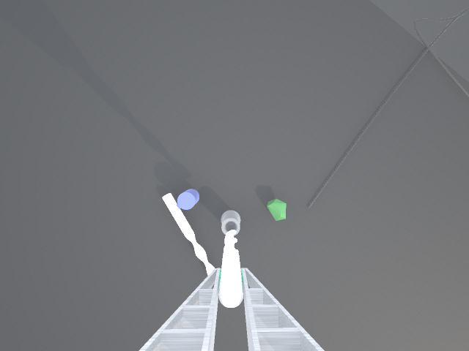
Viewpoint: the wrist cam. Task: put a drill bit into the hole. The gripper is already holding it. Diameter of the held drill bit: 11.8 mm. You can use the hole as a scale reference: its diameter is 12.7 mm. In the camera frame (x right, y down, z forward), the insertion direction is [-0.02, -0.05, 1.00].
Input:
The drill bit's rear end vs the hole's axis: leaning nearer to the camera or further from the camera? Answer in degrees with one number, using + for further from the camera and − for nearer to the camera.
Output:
-4
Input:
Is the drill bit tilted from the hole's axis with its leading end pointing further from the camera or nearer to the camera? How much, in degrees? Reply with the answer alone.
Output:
4 degrees further
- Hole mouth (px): x=230, y=227
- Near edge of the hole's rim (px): x=230, y=221
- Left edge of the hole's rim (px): x=225, y=227
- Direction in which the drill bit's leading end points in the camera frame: [-0.02, 0.02, 1.00]
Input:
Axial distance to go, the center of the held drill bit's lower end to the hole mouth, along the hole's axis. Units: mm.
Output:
Unclear at this size: roughly 13 to 38 mm. A closer look would settle it.
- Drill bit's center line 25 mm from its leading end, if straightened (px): x=231, y=242
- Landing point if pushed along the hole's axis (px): x=230, y=227
